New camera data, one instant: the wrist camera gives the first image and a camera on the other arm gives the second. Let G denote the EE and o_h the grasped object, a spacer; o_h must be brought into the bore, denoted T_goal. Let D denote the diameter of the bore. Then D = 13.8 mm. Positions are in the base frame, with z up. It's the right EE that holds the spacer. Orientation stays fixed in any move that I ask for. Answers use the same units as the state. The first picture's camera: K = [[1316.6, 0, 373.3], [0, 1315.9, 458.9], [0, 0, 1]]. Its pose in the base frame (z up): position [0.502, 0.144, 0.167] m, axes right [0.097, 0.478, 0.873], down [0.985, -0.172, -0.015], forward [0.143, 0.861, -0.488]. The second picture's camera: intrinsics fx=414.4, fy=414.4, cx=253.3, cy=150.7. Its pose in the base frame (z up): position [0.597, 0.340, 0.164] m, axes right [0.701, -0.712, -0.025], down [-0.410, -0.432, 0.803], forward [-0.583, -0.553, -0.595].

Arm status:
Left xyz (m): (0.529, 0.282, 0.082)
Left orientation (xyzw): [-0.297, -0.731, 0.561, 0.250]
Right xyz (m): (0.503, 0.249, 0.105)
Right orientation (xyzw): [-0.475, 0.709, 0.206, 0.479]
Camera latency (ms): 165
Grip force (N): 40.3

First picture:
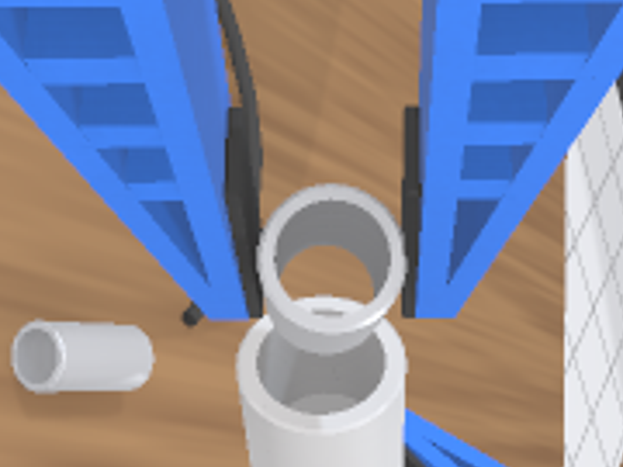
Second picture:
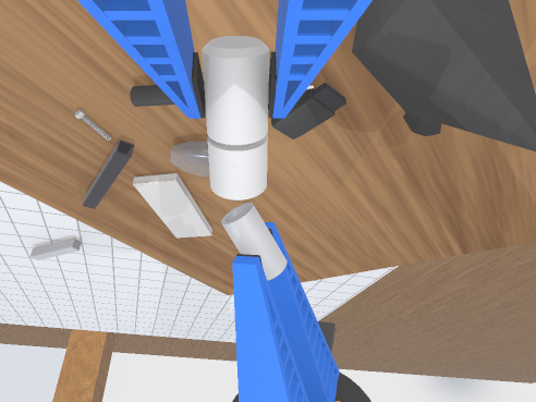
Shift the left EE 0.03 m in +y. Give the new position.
(0.529, 0.312, 0.082)
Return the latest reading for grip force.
40.3 N
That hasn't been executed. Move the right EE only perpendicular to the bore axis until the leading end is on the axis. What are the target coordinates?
(0.503, 0.248, 0.104)
